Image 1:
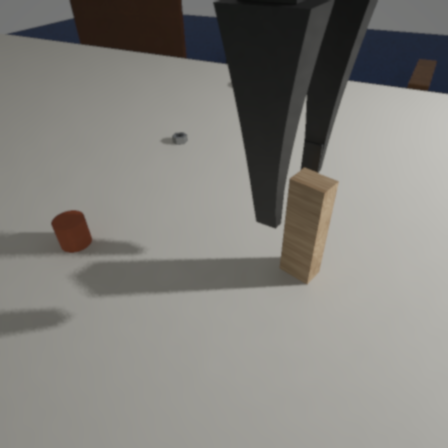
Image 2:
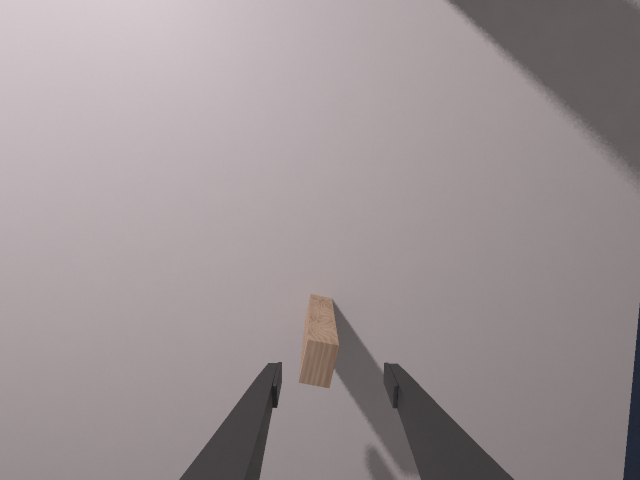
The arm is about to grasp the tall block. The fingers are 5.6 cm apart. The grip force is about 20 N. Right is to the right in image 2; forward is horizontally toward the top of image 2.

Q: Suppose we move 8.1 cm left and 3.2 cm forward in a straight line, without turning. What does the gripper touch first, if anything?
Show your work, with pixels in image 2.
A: Path of the gripper's tip: (332, 372) to (181, 316)
Height above the table: 6.9 cm to 6.9 cm
After 3.0 cm, a finger hits the tall block at (336, 352).
Answer: The tall block
